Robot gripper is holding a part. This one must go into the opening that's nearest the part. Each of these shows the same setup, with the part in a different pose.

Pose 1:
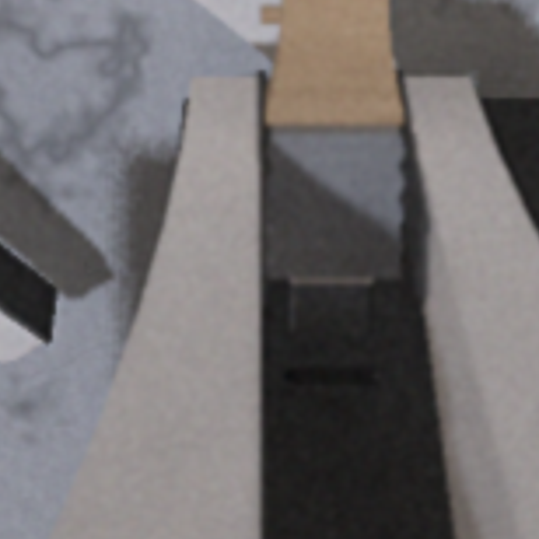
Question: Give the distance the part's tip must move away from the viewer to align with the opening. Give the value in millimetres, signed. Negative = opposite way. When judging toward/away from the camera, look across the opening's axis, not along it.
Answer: 0.0
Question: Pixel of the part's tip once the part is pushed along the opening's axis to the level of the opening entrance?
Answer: [330, 375]

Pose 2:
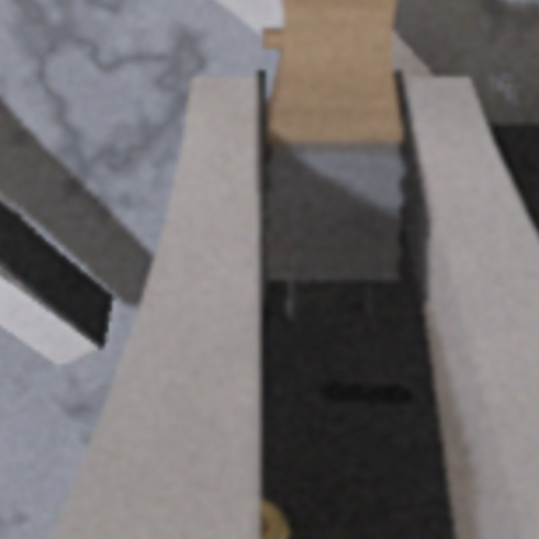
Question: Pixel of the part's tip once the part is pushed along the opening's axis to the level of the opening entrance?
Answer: [327, 392]

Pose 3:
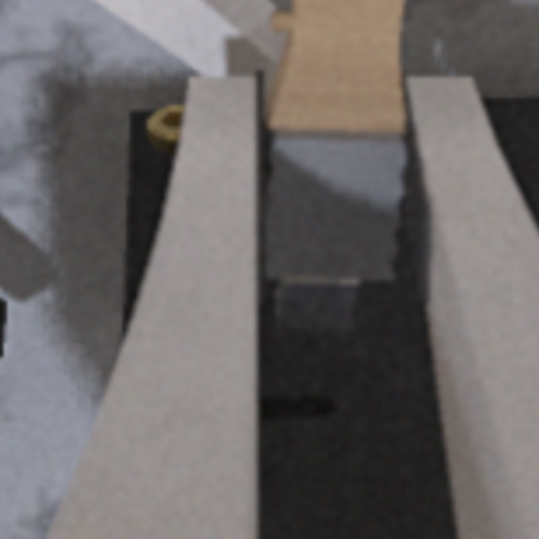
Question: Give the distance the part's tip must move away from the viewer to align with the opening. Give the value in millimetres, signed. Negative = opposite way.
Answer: -0.4
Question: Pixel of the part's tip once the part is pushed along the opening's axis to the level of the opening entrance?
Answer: [313, 405]

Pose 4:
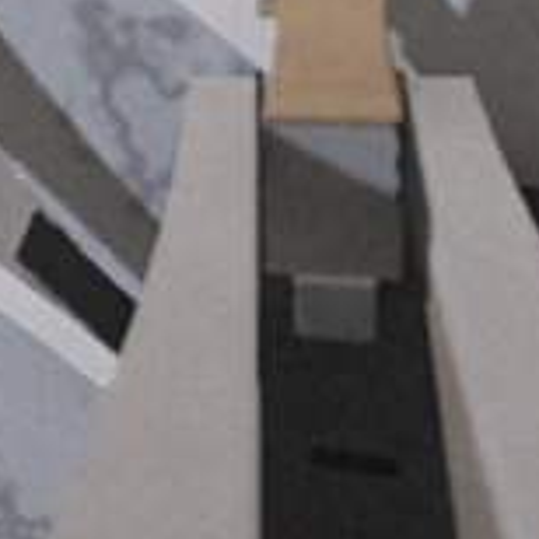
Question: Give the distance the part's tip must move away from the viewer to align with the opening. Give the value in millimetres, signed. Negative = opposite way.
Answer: 1.0
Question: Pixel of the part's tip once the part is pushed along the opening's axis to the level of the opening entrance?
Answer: [335, 469]

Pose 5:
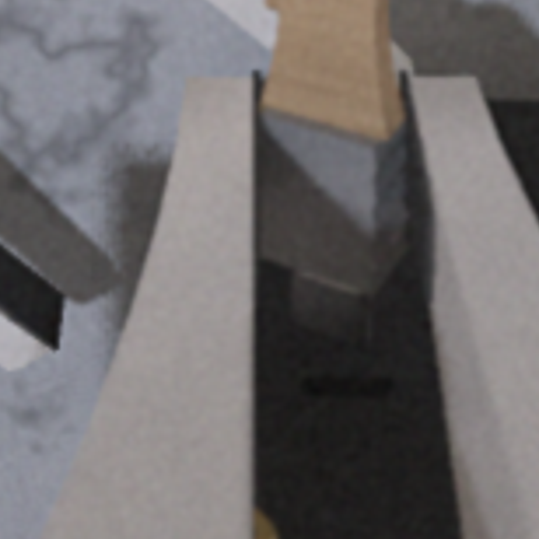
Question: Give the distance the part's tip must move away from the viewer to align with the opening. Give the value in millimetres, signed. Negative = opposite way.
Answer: -3.2
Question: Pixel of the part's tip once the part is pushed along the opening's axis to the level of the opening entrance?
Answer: [329, 358]

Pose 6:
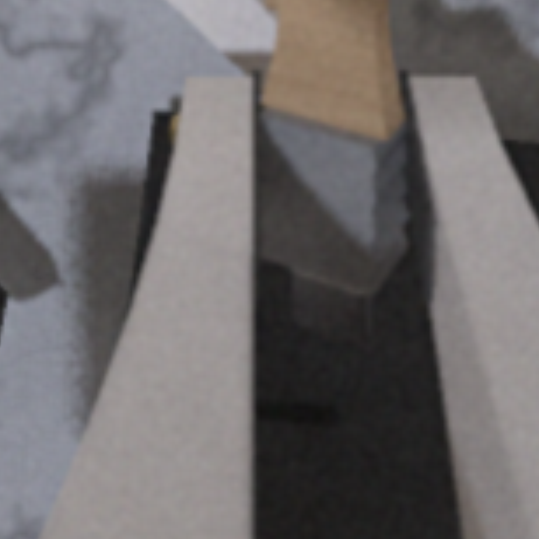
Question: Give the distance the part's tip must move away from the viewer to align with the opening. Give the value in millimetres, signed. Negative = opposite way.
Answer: -3.1
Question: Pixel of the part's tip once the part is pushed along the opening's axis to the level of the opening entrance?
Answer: [322, 391]

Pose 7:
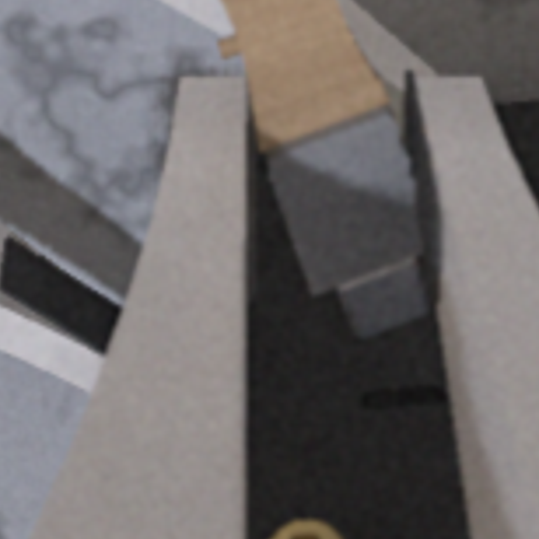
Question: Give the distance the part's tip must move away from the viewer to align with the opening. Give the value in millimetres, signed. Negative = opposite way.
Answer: 4.6
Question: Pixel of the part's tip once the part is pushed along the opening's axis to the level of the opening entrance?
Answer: [404, 436]

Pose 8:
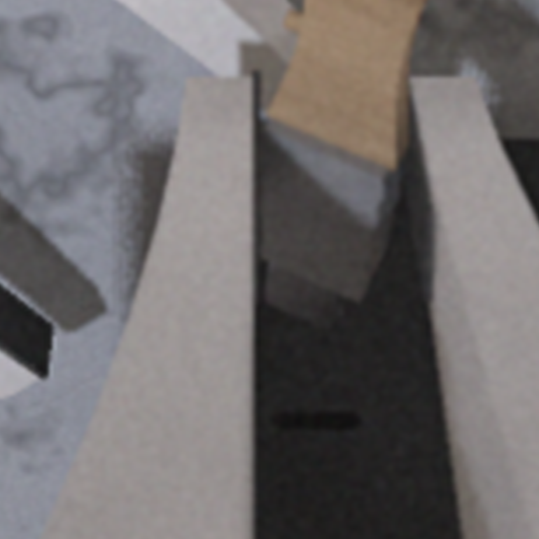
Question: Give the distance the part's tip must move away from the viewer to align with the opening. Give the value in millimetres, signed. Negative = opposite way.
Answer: -0.4
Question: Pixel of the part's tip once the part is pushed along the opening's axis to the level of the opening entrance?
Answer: [299, 416]
